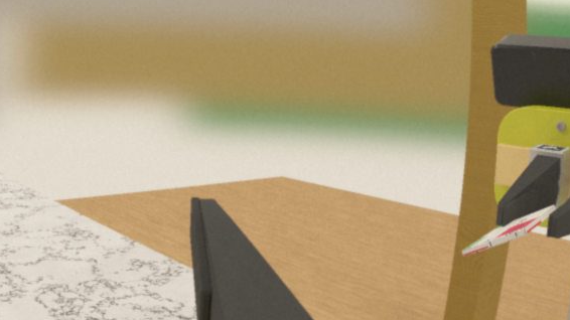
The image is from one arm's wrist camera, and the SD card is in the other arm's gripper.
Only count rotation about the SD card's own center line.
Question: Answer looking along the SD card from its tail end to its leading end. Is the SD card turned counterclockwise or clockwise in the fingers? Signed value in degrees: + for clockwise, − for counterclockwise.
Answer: 30
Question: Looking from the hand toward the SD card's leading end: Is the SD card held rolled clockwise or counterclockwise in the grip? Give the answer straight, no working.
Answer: clockwise
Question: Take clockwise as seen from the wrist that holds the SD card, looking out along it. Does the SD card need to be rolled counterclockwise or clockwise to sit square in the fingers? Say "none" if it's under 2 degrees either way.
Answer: counterclockwise
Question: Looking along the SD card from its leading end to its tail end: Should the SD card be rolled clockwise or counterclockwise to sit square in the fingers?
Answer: clockwise
